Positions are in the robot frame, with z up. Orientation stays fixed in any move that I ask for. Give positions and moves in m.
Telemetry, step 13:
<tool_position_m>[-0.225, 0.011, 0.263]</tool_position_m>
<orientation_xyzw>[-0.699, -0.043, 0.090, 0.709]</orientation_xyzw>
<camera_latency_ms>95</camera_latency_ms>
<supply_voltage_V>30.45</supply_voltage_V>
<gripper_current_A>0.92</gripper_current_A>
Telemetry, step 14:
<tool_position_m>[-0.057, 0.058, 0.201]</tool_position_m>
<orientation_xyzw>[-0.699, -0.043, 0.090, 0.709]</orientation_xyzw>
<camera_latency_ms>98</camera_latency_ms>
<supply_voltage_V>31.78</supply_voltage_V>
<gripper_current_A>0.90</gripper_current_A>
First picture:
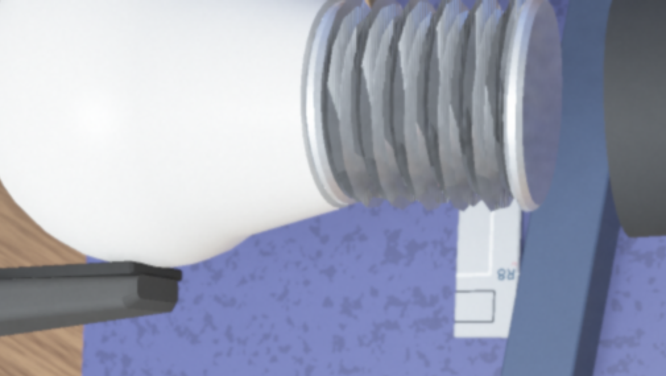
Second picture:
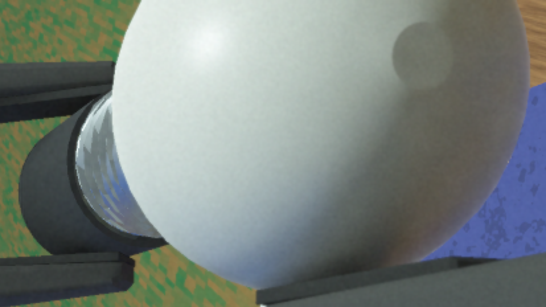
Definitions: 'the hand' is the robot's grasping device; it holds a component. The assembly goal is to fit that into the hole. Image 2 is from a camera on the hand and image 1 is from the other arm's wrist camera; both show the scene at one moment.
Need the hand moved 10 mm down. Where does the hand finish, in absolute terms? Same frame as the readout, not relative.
[-0.057, 0.058, 0.191]
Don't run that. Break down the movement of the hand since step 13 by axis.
[0.168, 0.047, -0.062]
